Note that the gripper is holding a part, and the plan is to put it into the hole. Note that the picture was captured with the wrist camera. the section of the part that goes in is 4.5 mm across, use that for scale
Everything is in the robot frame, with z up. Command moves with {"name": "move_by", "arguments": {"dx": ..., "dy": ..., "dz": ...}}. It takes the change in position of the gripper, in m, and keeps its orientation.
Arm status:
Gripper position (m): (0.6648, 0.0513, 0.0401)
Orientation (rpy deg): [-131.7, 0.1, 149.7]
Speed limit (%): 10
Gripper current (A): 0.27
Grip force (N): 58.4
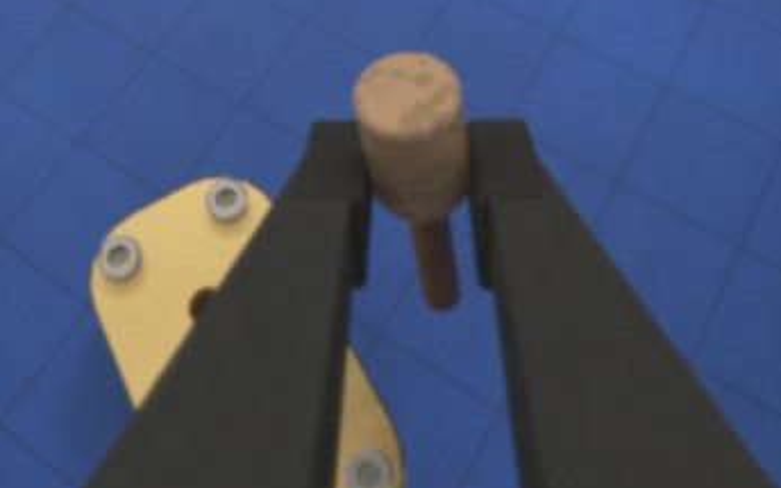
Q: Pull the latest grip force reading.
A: 58.4 N
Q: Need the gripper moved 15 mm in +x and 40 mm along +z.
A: {"name": "move_by", "arguments": {"dx": 0.0150, "dy": 0.0000, "dz": 0.0400}}
